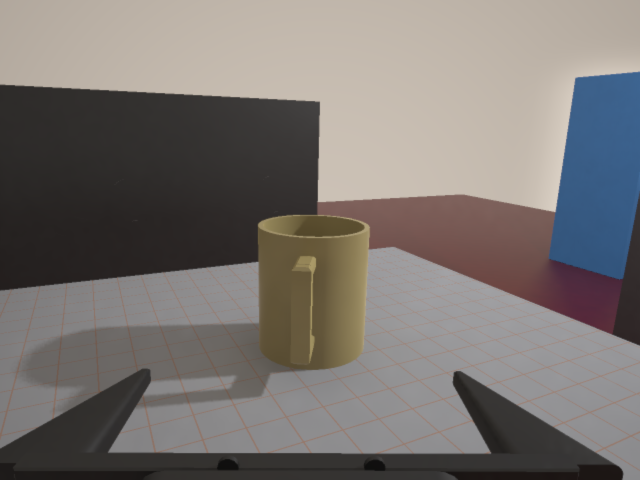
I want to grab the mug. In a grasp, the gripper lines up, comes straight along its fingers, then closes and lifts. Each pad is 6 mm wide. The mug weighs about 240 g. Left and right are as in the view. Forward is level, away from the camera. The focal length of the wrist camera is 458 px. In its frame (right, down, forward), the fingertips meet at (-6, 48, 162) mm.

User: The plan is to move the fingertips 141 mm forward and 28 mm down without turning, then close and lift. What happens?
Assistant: It's held firmly, and lifts cleanly.
